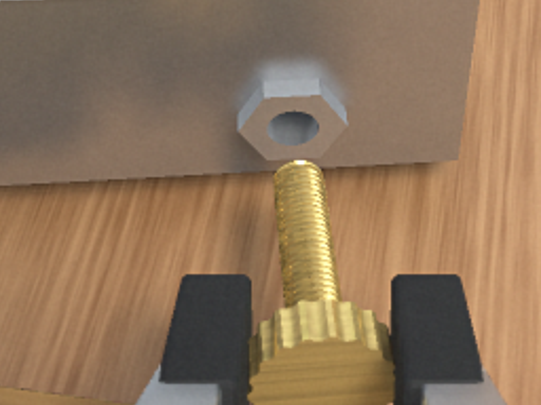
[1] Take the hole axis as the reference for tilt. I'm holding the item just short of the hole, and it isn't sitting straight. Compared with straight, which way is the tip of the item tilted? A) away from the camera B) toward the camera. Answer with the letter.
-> A

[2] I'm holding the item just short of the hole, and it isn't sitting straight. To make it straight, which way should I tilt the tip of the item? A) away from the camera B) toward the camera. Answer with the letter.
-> B

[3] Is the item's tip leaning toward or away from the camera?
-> It's leaning away from the camera.

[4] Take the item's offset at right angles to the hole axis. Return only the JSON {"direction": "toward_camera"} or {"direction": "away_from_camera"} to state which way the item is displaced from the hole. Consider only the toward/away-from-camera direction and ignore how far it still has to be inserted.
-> {"direction": "toward_camera"}

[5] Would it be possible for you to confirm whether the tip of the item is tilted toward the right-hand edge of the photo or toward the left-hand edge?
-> It is tilted toward the left-hand edge.
